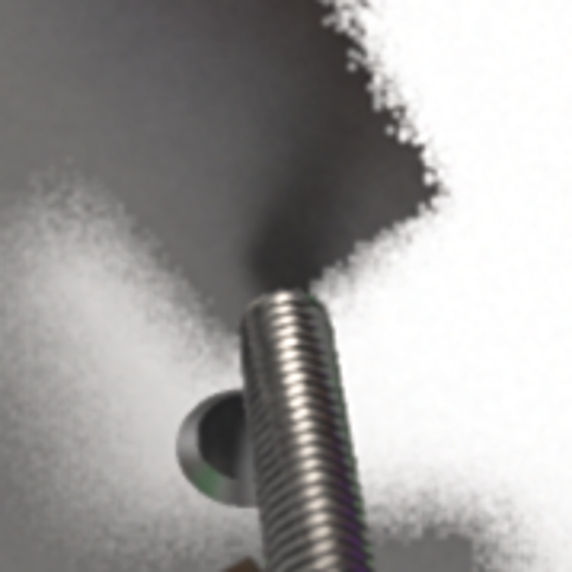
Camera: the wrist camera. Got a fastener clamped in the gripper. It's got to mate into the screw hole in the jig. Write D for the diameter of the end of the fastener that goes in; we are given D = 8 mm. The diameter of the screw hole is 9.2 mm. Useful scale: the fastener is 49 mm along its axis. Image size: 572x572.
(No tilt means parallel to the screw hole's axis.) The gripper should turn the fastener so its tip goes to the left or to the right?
So the tip goes to the right.
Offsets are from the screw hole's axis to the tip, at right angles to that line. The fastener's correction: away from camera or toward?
Away from the camera.
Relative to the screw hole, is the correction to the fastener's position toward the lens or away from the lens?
Away from the lens
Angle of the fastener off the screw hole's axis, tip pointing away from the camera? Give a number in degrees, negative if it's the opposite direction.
-5.7
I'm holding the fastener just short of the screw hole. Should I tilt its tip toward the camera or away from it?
Away from the camera.
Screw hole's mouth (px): (246, 449)
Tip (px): (285, 328)
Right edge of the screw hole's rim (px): (298, 449)
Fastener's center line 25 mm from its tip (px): (315, 539)
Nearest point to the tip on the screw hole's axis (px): (246, 484)
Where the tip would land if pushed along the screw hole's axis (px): (284, 295)
